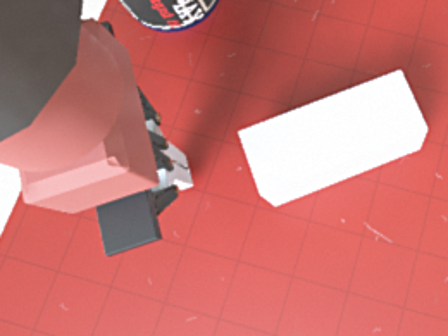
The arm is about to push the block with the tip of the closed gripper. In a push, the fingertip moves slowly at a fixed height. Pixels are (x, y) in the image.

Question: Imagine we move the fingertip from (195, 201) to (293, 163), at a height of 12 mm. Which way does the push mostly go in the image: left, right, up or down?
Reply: right

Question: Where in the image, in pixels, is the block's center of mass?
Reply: (335, 140)

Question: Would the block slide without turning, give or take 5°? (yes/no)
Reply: yes
